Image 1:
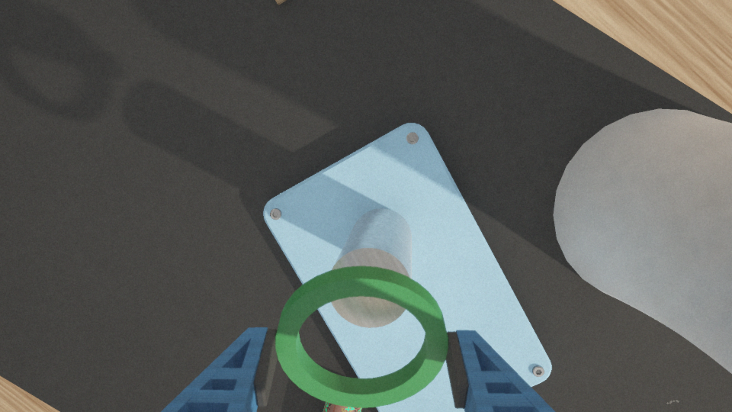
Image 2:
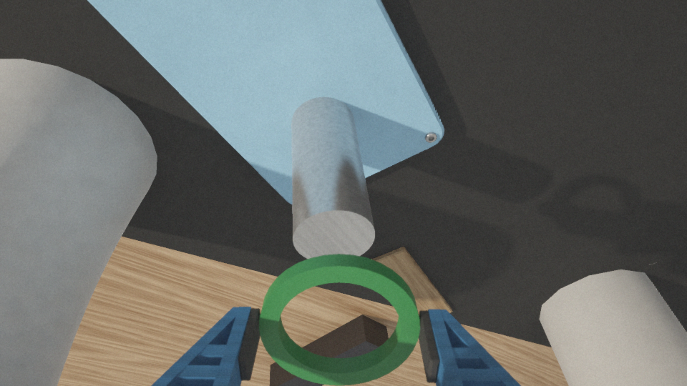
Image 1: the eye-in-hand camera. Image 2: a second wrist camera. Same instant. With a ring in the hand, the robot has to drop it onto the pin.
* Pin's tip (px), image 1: (369, 288)
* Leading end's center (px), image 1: (362, 333)
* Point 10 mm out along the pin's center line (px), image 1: (365, 304)
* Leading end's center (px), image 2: (339, 316)
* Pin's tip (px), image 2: (334, 238)
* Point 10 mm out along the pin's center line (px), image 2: (337, 270)
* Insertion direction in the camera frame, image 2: [-0.09, -0.70, 0.71]
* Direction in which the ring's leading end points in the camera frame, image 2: [0.00, -0.47, 0.88]
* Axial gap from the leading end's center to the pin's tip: 23 mm
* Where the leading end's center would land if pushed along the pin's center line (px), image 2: (332, 236)
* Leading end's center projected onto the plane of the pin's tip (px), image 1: (371, 292)

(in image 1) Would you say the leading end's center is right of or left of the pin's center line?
Right

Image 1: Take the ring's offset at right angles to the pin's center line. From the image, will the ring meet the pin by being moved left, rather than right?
Yes

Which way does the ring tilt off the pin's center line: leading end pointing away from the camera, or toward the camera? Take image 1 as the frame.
Toward

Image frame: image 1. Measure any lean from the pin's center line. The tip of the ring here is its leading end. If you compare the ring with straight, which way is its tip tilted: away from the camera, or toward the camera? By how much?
Toward the camera, 15 degrees

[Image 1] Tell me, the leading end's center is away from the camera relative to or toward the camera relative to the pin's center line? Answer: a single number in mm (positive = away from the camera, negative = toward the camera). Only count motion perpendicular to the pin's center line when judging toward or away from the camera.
+1

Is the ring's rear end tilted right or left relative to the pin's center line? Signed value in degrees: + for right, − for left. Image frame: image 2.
-4

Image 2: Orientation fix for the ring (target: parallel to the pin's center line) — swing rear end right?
Yes

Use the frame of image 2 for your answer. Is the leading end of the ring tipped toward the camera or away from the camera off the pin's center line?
Away

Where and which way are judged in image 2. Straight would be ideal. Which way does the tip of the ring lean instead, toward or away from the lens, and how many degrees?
Away from the lens, 17°
